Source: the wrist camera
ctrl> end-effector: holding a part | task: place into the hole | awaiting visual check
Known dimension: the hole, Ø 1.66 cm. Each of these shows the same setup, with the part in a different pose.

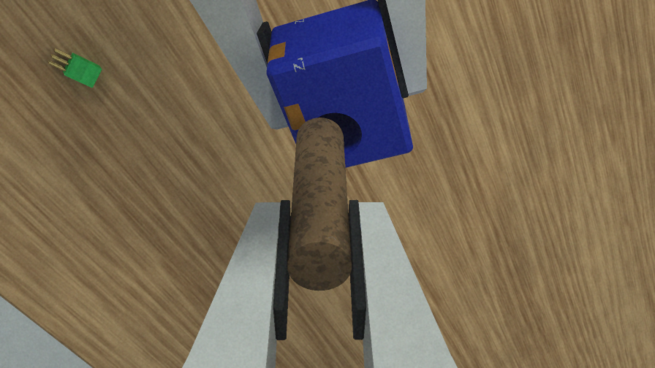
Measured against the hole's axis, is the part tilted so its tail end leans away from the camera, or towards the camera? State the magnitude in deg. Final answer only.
towards, 7°
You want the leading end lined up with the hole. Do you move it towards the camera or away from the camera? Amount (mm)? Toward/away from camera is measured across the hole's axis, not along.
towards, 0.2 mm
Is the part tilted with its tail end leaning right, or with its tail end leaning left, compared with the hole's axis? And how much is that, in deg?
0°
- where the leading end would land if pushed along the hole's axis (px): (320, 136)
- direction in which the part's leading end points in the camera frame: [-0.01, -0.55, 0.83]

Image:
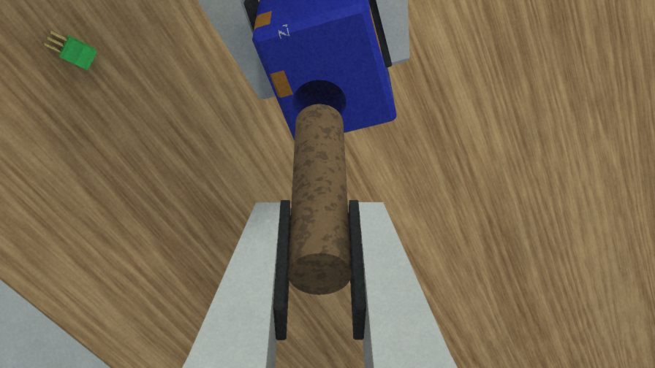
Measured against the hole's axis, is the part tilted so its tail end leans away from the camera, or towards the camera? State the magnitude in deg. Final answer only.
0°
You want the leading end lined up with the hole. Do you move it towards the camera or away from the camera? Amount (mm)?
0.0 mm
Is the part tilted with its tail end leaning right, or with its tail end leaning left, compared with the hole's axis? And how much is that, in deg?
0°
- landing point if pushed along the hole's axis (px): (319, 103)
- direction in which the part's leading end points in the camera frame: [-0.01, -0.65, 0.76]

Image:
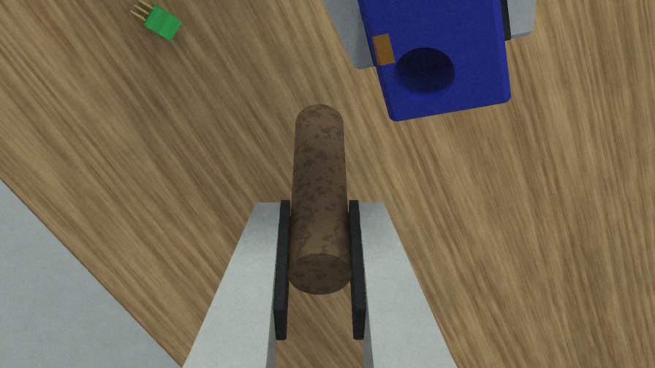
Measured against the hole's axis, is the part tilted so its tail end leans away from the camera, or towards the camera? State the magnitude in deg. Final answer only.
0°
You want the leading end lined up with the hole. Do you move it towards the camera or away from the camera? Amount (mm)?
towards, 19.7 mm
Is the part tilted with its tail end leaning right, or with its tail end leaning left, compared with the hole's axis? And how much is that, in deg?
right, 8°
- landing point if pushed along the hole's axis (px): (319, 122)
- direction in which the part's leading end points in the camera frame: [-0.01, -0.65, 0.76]

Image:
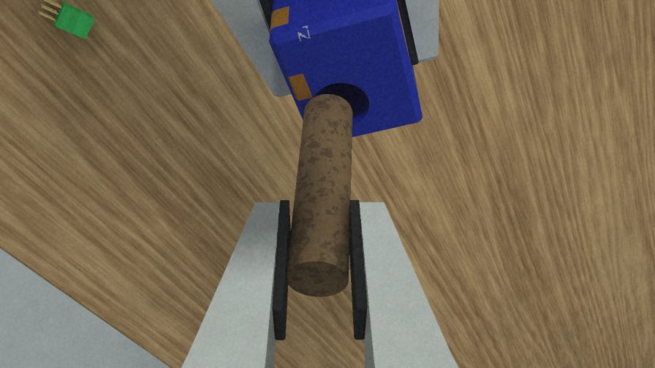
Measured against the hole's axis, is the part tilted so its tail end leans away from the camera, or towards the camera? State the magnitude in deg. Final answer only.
towards, 1°
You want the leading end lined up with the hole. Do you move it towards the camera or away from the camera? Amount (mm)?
towards, 2.1 mm
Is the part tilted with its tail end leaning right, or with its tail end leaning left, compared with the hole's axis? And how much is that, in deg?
left, 3°
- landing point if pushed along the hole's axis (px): (328, 112)
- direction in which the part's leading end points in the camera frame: [0.04, -0.73, 0.68]

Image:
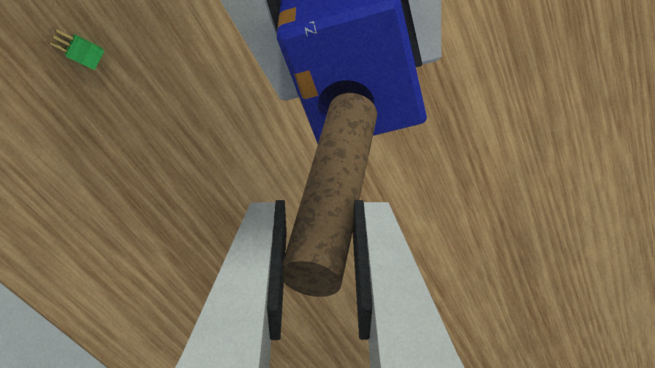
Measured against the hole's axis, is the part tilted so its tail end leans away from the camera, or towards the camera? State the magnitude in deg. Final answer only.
away, 6°
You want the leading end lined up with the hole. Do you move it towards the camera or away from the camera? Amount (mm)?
towards, 0.6 mm
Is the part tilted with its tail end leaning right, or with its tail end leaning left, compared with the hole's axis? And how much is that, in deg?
left, 12°
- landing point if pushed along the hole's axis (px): (352, 106)
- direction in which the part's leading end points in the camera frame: [0.19, -0.73, 0.65]

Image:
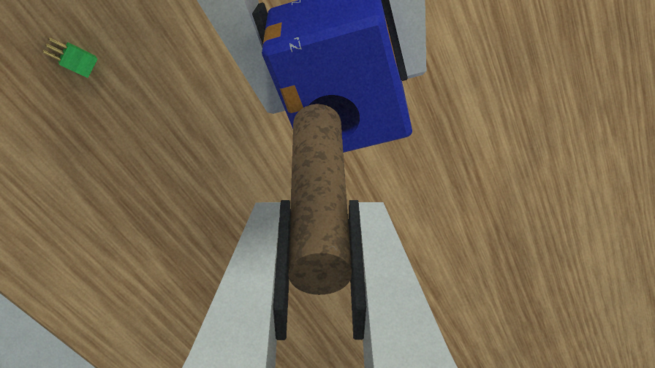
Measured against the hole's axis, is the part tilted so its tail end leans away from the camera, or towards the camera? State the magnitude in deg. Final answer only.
0°
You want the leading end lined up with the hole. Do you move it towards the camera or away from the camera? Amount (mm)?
towards, 1.3 mm
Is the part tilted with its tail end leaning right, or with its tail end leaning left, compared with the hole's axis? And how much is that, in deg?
right, 1°
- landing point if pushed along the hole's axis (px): (317, 122)
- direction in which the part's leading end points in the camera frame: [-0.02, -0.65, 0.76]

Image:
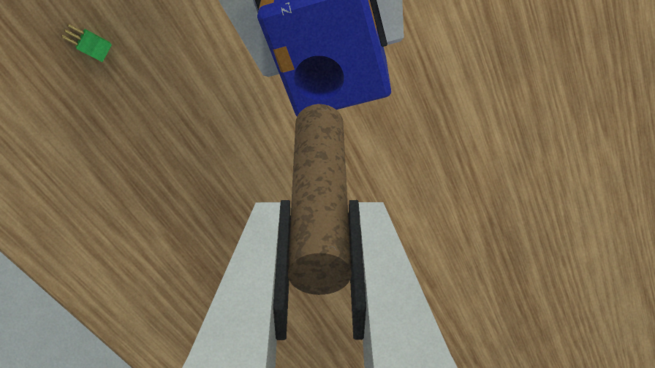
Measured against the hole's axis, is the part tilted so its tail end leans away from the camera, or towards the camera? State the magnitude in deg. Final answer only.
away, 1°
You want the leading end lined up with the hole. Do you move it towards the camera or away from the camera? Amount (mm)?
away, 0.4 mm
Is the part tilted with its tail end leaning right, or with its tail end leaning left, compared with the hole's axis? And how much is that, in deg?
right, 1°
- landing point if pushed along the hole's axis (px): (320, 77)
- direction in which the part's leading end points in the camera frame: [-0.01, -0.65, 0.76]
